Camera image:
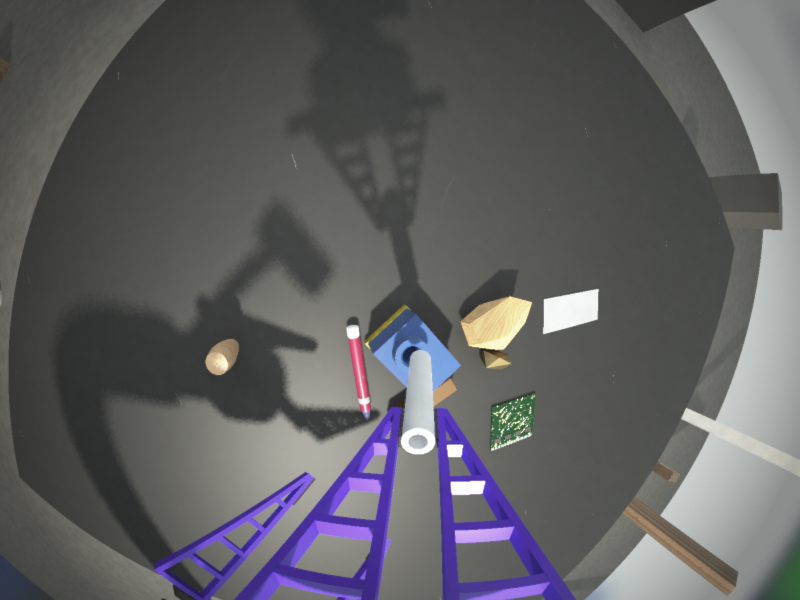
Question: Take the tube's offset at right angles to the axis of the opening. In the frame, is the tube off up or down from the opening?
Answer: up
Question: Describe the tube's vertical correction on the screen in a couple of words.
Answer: Move it down
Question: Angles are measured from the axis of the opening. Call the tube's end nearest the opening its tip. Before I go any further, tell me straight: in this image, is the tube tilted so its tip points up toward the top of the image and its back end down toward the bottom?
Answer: Yes
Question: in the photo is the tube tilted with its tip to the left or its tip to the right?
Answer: right
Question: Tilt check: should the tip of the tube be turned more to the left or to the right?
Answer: left
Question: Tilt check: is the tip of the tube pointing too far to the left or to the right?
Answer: right
